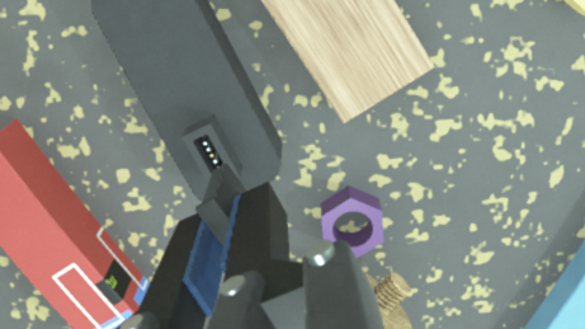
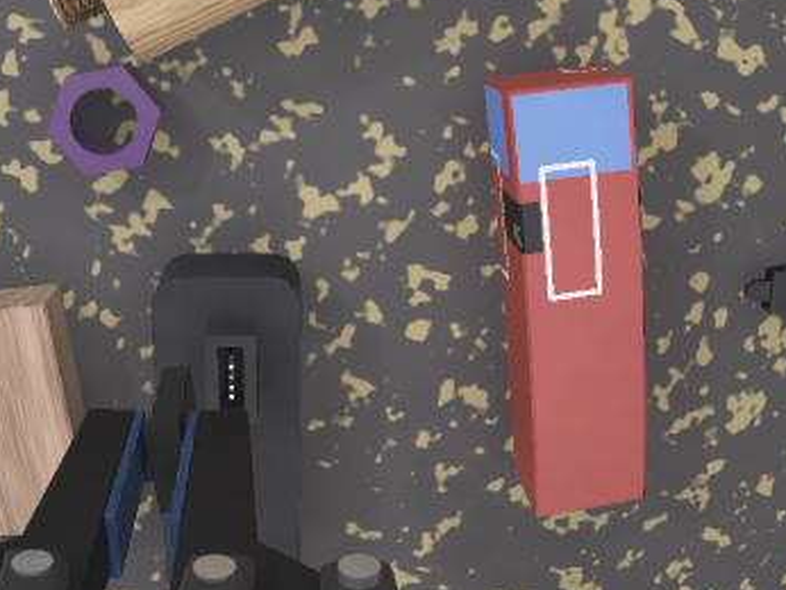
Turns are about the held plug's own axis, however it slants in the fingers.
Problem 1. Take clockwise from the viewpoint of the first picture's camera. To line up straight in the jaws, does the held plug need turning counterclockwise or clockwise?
clockwise
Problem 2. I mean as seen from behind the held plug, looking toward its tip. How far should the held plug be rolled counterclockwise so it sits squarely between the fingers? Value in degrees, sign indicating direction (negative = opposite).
-6.7
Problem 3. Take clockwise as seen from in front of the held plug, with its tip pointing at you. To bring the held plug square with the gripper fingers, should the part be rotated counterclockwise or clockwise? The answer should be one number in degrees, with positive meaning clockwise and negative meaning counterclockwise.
-6.7
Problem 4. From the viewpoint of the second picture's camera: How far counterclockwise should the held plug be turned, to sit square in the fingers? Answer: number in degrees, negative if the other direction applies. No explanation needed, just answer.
-6.7
